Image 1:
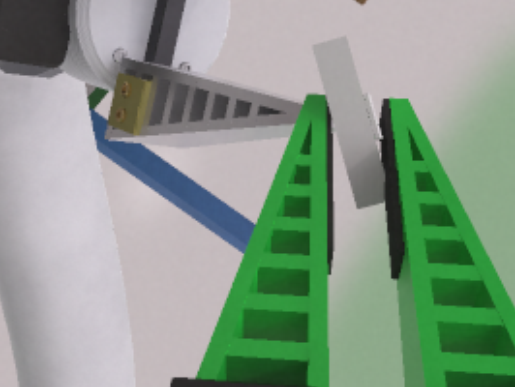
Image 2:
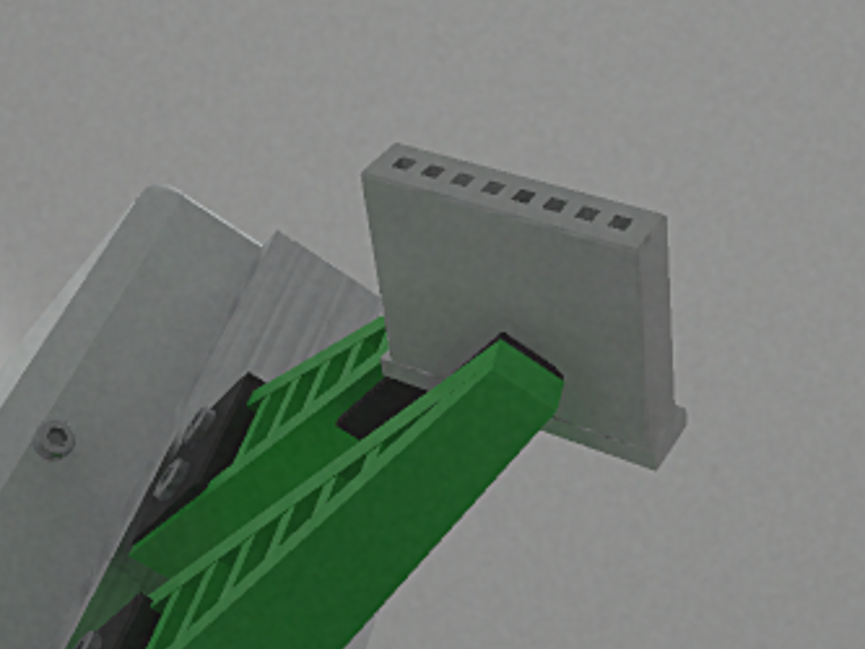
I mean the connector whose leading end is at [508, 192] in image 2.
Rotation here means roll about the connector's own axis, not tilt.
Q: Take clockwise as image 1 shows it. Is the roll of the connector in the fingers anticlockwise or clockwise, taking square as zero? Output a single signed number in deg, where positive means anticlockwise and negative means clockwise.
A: 18

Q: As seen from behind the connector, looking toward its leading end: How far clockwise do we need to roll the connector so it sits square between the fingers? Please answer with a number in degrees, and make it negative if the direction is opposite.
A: 18
